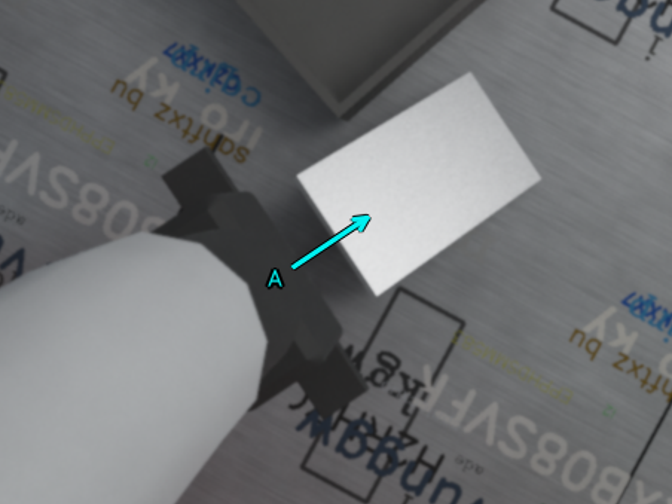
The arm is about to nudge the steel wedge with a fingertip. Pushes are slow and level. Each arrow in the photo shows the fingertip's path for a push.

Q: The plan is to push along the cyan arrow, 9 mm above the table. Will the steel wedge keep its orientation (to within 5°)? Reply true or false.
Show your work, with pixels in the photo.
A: The push goes from (293, 266) to (367, 217).
In the photo, it goes mostly right.
The center of mass is at (400, 194).
The push's line passes through the center of mass.
Pushing right, through the center of mass, slides it with almost no turn.
Answer: true
